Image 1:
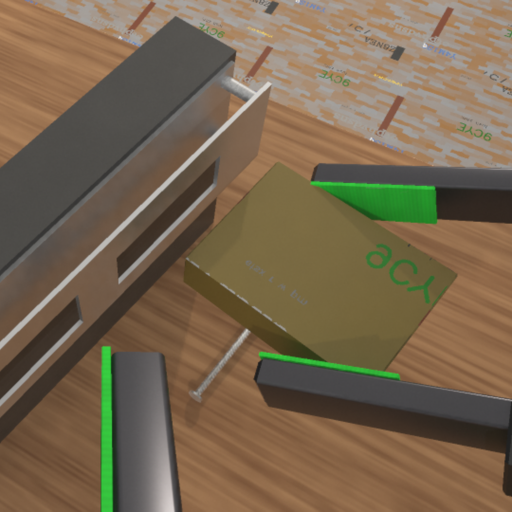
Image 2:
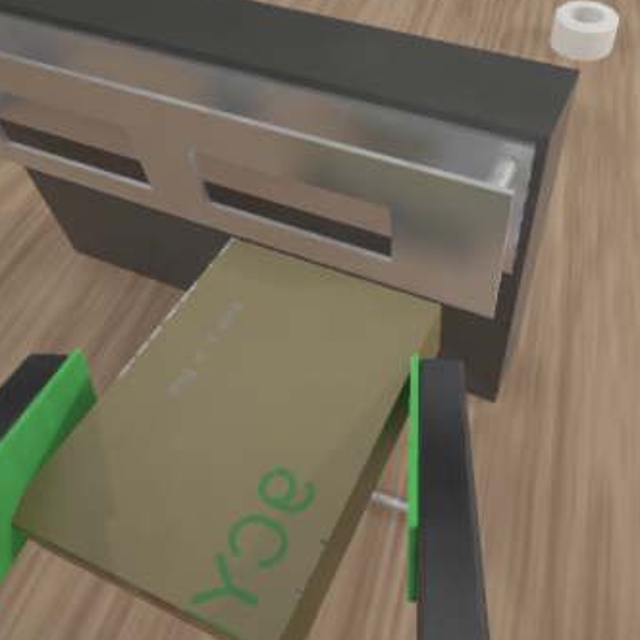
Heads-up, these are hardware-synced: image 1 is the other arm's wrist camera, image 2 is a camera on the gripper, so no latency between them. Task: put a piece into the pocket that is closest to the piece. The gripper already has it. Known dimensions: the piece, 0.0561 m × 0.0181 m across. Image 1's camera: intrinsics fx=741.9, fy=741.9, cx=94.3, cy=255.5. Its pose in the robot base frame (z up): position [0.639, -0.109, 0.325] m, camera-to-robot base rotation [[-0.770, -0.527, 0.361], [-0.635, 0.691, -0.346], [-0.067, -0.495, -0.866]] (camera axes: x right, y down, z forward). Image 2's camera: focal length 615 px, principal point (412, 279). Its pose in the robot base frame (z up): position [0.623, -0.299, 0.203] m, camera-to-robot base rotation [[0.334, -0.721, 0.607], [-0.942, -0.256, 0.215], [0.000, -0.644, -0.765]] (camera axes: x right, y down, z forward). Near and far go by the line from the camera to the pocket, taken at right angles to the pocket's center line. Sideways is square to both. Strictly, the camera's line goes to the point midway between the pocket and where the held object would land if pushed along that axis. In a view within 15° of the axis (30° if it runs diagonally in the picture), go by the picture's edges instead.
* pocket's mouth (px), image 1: (169, 219)
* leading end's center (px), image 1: (230, 220)
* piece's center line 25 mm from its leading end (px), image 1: (284, 257)
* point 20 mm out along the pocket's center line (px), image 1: (213, 250)
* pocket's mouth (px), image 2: (289, 206)
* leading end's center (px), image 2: (336, 291)
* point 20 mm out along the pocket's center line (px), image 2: (247, 259)
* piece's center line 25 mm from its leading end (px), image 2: (286, 371)
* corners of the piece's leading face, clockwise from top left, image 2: (236, 238), (439, 304), (437, 345), (250, 280)
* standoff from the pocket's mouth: 14 mm
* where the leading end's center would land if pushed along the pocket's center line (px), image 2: (360, 254)
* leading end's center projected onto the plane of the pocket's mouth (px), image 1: (201, 201)
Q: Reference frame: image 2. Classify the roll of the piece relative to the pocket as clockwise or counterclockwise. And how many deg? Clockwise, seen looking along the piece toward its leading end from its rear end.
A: 0.0°
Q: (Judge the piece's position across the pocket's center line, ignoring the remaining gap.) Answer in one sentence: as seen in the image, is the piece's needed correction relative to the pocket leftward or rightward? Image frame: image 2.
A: Its needed correction is leftward.
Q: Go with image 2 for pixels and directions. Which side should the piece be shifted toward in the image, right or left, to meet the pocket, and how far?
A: Left, 22 mm
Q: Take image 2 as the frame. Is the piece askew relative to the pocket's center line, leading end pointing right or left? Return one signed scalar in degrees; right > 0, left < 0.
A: -0.4
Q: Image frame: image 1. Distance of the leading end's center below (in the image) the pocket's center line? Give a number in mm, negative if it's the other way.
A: -13
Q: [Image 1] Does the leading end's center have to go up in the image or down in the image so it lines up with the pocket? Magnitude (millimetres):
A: 13 mm down
